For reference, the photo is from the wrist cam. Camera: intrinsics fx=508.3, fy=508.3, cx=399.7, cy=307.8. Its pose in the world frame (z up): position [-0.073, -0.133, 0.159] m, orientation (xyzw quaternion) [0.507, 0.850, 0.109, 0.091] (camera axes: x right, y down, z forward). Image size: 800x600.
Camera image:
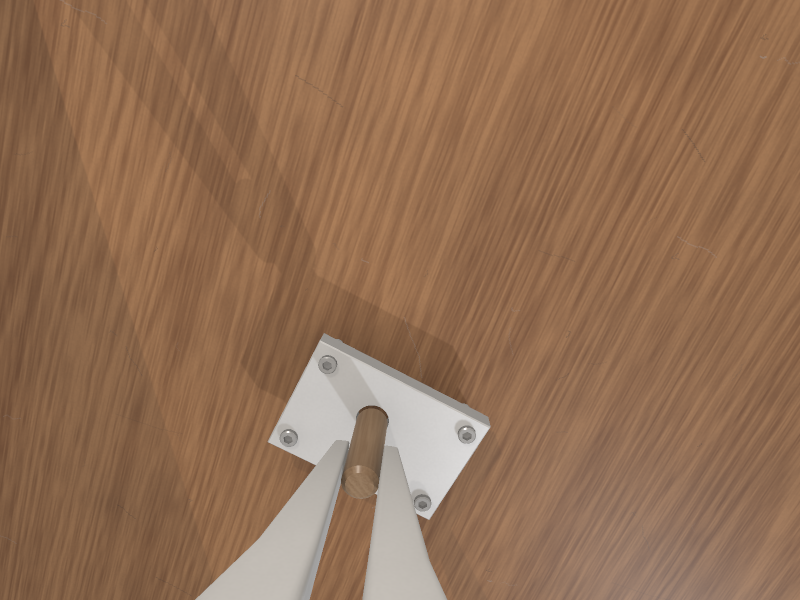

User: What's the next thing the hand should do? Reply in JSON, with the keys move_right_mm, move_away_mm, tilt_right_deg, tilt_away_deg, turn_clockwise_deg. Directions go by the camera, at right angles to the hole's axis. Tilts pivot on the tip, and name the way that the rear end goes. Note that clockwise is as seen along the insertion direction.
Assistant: {"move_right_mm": 0.0, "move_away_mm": 0.0, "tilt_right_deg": 0, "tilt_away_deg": 0, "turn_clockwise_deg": 0}
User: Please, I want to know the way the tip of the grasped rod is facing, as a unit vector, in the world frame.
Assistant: [0.00, 0.00, -1.00]
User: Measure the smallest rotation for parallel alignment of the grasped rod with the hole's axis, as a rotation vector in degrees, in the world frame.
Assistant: [0, 0, 0]
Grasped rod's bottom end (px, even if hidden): [372, 420]
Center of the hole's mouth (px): [372, 420]
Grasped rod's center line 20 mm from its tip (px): [365, 456]
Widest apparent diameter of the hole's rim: 33 px
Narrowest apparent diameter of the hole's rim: 30 px
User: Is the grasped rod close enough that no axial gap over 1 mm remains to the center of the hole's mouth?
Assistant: Yes
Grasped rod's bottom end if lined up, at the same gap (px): [372, 420]
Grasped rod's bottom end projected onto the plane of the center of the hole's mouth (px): [372, 420]
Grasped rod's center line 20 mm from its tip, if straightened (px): [365, 456]
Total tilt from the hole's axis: 0°
